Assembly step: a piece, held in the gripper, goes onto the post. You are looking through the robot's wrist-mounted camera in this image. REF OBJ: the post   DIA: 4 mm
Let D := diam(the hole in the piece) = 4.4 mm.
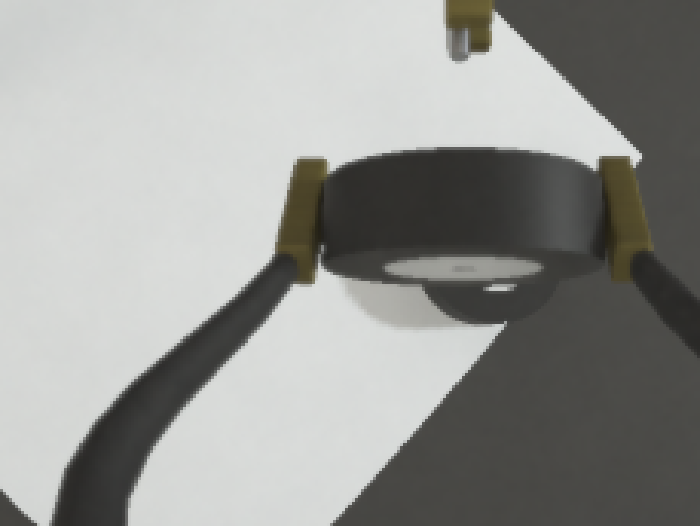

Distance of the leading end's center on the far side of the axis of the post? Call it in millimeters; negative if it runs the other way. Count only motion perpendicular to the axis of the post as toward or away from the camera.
-2.2
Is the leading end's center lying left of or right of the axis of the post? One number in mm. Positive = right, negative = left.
0.6
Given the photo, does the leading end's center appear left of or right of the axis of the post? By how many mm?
Right, 0.6 mm
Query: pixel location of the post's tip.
(458, 60)
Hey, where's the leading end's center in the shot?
(462, 183)
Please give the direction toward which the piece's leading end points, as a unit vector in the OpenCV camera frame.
[0.00, -0.94, 0.35]
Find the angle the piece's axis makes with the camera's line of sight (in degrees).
76.4°
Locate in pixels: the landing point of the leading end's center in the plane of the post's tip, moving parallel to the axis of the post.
(462, 55)
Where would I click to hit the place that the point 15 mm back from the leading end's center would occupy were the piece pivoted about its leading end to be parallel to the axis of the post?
(463, 265)
